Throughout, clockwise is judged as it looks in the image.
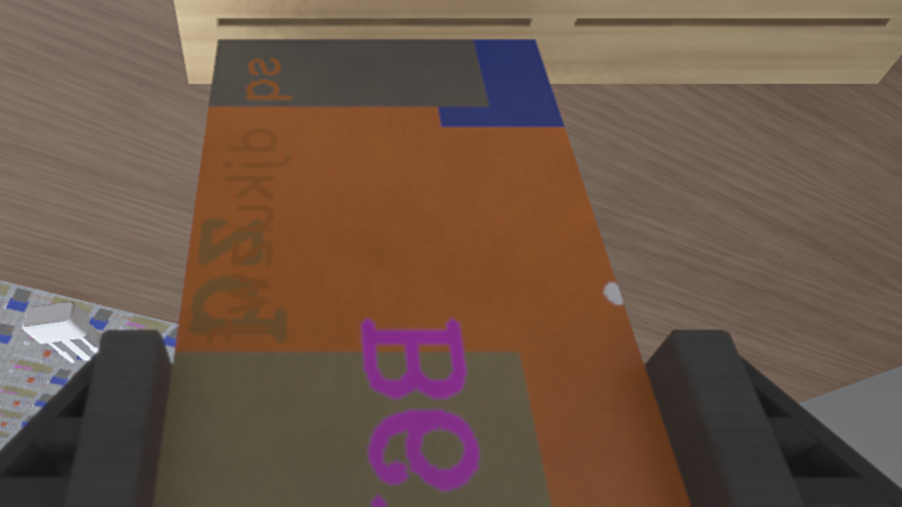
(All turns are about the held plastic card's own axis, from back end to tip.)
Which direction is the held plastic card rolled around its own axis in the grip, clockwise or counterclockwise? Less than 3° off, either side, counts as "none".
none
